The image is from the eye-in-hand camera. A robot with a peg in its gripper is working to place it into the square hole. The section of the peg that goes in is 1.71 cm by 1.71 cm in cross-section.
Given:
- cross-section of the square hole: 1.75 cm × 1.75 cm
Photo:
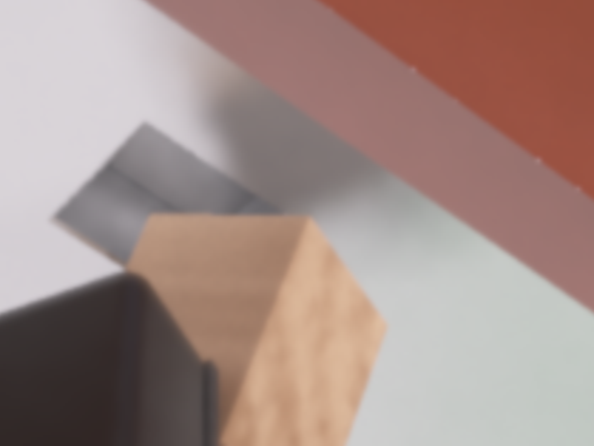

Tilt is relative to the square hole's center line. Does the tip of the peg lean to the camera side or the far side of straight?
It leans to the camera side, by 16°.

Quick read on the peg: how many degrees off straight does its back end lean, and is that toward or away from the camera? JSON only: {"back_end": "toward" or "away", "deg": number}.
{"back_end": "away", "deg": 16}

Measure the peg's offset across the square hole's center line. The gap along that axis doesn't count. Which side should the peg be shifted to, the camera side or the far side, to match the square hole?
The far side, 6.7 mm.

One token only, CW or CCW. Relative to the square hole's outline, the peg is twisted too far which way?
CW

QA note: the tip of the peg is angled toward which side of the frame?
Right

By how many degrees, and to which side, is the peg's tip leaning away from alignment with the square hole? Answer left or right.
6 degrees, right

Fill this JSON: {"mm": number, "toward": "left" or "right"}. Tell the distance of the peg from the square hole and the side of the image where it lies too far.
{"mm": 10.4, "toward": "right"}

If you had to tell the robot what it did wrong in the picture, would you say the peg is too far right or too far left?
I'd say it's too far right.

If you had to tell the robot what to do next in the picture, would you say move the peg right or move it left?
I'd say move it left.
